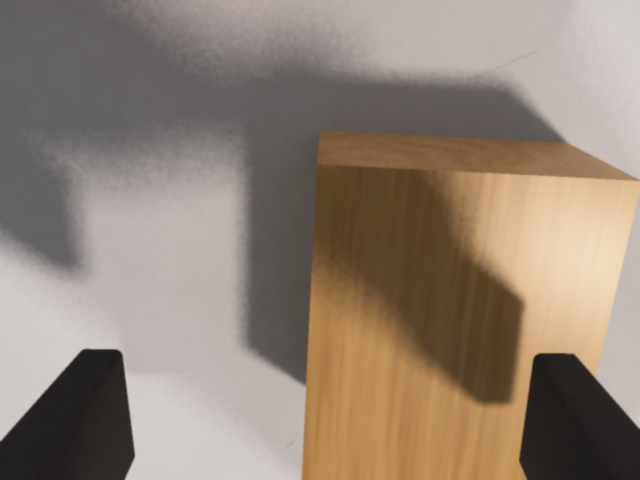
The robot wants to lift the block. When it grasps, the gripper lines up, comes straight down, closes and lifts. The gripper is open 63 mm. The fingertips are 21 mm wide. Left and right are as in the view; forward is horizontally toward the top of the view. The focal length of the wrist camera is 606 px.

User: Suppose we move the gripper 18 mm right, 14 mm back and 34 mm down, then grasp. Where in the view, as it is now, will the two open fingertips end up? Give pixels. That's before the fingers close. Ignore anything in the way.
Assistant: (265, 369) and (552, 372)

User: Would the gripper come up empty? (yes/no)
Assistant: no

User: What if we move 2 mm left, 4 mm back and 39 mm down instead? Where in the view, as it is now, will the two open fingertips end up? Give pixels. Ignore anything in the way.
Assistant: (175, 318) and (459, 321)

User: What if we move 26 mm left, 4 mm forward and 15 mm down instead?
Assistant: (12, 334) and (360, 337)
